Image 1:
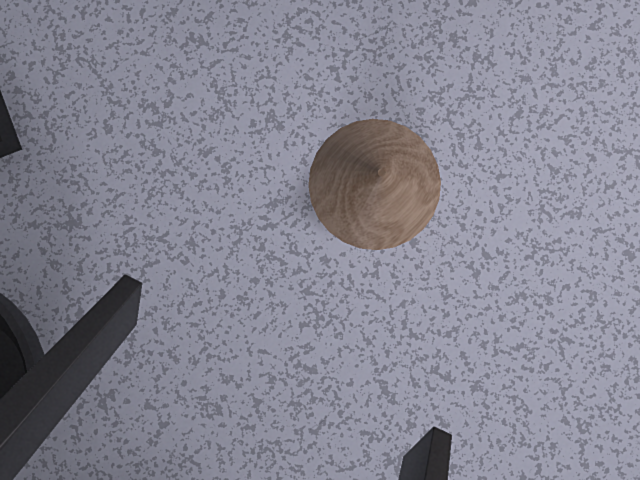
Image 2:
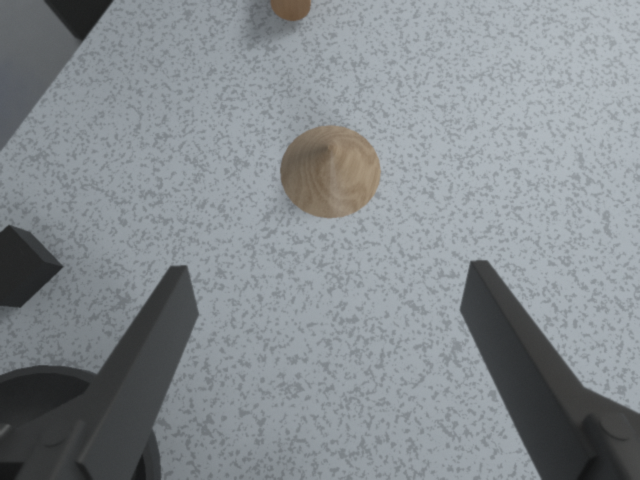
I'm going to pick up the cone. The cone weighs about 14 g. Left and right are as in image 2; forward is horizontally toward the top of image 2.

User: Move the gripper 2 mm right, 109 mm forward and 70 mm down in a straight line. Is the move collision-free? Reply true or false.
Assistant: false
